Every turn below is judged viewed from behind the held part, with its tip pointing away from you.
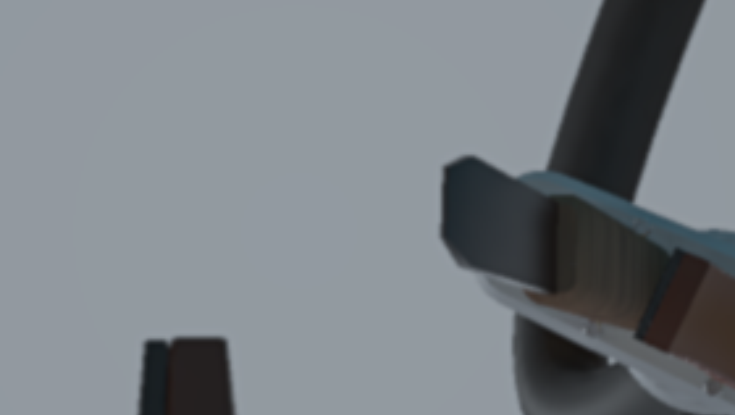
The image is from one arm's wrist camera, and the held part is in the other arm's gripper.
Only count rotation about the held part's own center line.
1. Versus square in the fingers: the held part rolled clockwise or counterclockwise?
clockwise
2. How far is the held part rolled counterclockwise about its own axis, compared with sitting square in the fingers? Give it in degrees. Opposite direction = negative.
-25
